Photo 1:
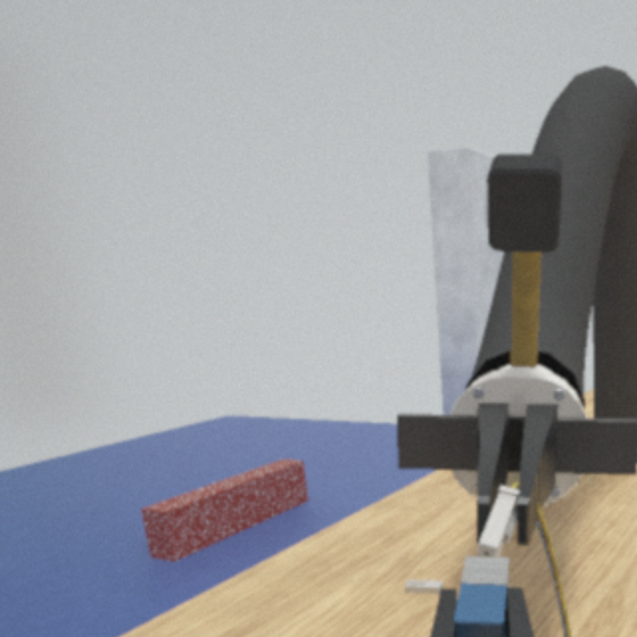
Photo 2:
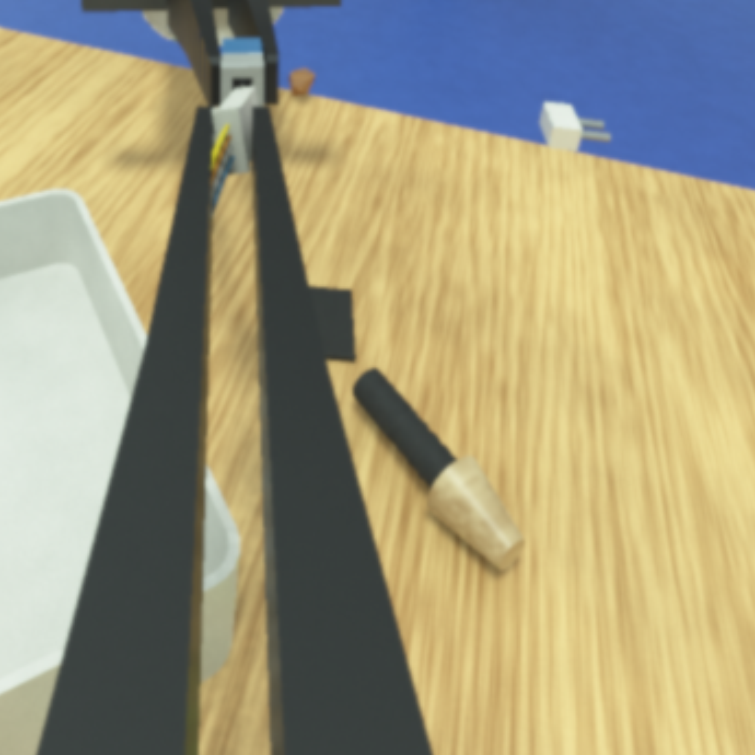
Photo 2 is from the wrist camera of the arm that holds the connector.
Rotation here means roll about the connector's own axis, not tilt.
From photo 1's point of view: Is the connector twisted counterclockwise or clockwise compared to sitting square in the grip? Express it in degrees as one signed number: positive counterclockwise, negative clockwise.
-9.7
